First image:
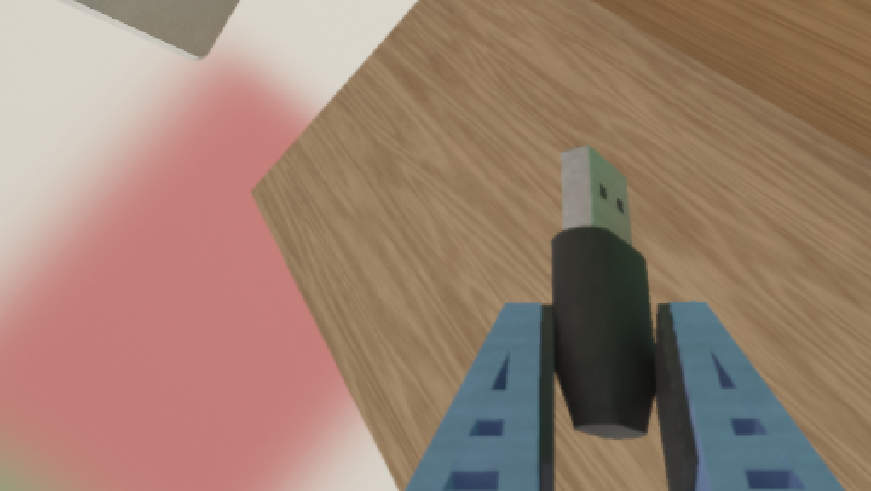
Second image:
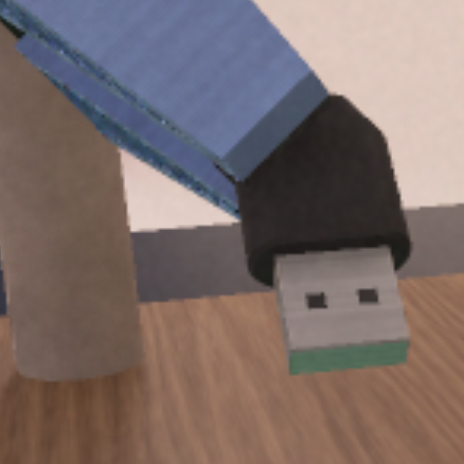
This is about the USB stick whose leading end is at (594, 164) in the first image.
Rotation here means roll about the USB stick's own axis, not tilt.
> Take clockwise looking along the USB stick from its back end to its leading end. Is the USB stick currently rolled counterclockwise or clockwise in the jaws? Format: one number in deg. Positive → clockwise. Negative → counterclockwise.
-29
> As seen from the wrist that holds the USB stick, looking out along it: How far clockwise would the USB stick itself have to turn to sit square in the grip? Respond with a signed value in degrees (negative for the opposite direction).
29
